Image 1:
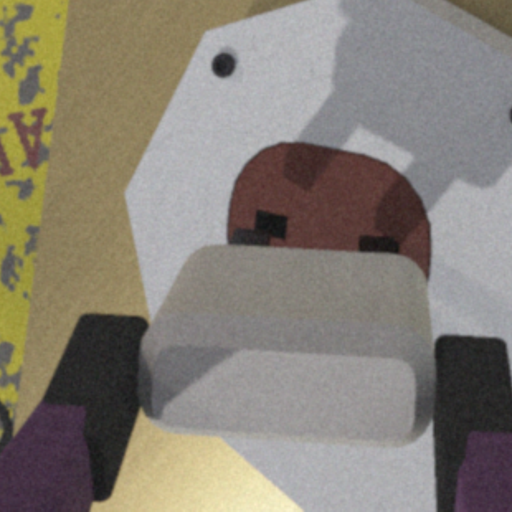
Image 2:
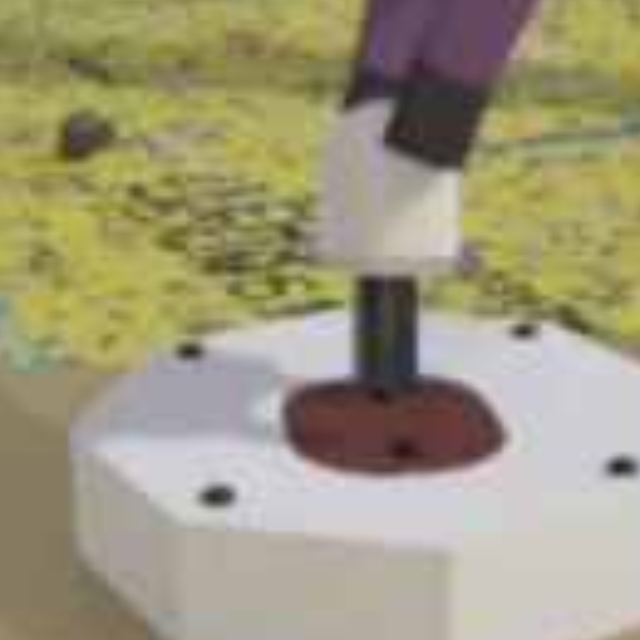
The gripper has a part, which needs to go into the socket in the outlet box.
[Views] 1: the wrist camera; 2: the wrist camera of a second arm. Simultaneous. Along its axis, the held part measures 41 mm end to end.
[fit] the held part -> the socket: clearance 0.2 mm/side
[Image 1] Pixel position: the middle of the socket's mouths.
[324, 237]

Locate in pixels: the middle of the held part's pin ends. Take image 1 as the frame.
[314, 242]

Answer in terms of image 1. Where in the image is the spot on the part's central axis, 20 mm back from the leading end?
[302, 302]

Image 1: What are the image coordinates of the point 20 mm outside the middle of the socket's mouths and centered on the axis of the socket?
[279, 280]

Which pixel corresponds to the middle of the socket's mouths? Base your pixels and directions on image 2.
[391, 421]

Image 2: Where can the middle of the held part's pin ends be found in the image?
[384, 386]

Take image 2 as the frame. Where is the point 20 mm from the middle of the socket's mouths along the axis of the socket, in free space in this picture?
[391, 295]

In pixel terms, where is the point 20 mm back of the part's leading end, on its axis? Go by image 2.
[384, 252]

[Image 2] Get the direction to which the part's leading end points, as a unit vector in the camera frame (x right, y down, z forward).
[0.00, 1.00, -0.03]

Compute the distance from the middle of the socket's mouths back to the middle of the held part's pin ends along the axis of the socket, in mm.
6

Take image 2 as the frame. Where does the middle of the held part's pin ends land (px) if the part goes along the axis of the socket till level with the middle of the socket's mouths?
[384, 421]

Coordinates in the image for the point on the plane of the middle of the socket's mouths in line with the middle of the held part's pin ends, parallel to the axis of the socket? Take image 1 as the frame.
[326, 231]

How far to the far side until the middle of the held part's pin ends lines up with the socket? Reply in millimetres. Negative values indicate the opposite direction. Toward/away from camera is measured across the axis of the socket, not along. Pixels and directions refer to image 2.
0

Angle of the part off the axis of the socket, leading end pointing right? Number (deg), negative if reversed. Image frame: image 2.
0

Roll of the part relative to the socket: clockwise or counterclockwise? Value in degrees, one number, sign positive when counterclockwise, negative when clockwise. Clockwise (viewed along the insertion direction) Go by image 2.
3

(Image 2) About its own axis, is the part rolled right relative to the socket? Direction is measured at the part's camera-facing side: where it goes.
Yes

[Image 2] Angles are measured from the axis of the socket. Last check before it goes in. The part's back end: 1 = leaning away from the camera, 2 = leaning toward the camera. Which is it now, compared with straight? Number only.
1

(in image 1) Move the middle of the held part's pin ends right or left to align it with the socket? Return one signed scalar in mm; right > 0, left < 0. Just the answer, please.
0
